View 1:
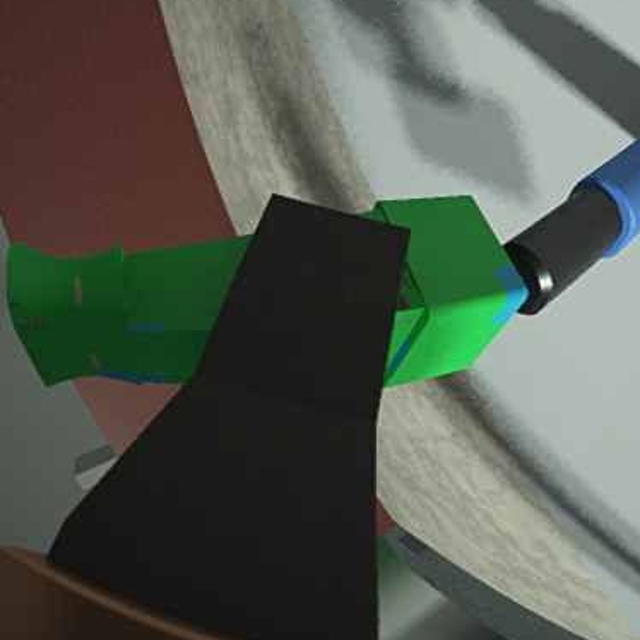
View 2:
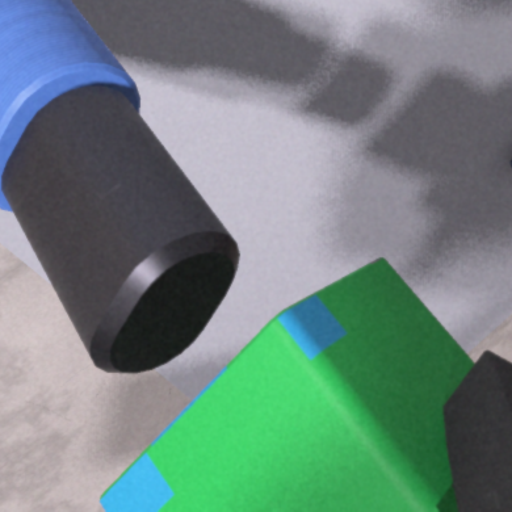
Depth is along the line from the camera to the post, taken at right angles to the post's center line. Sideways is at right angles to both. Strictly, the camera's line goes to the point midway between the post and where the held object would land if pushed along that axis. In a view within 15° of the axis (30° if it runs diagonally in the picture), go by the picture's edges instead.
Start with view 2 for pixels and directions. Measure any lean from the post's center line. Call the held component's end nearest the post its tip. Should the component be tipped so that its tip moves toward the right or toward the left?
Its tip should move toward the right.
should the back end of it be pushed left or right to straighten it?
left
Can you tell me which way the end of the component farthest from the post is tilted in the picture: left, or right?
Right
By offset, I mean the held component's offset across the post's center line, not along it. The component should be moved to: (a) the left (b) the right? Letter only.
a
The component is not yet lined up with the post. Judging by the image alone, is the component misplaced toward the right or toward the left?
Toward the right
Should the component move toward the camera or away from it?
toward
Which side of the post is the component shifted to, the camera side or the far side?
The far side, 3.9 mm.
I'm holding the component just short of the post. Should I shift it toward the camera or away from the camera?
I should shift it toward the camera.
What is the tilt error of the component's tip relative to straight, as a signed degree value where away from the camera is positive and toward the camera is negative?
-20°
